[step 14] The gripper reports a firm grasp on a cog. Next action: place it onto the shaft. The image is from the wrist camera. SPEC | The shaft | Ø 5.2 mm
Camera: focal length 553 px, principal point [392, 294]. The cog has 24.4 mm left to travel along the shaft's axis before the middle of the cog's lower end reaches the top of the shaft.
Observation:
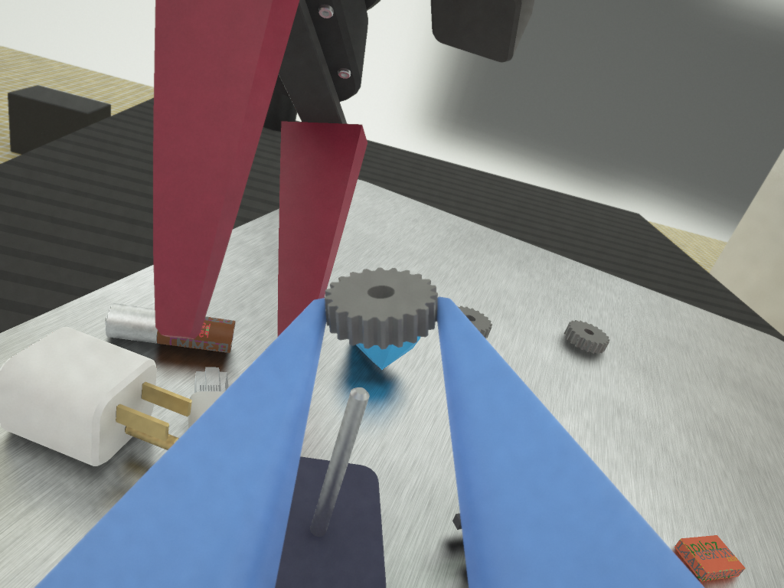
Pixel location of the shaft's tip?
[361, 390]
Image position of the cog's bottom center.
[381, 318]
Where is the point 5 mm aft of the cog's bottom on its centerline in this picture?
[381, 300]
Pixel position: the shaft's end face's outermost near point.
[360, 394]
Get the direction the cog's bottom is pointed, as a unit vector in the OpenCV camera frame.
[0.02, 0.88, 0.47]
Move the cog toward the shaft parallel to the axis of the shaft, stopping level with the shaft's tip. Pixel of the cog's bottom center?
[358, 396]
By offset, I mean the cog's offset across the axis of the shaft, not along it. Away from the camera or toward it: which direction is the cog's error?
Toward the camera.
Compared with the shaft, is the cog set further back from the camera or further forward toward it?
Further forward
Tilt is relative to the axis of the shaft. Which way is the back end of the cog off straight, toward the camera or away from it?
Toward the camera, by 3°.
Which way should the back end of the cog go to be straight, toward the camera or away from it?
Away from the camera, by 3°.
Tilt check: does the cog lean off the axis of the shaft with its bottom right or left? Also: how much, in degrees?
right, 16°
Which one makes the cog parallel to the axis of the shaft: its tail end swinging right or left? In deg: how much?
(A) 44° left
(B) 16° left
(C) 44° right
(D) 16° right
D
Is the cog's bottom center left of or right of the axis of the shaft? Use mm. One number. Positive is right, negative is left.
0
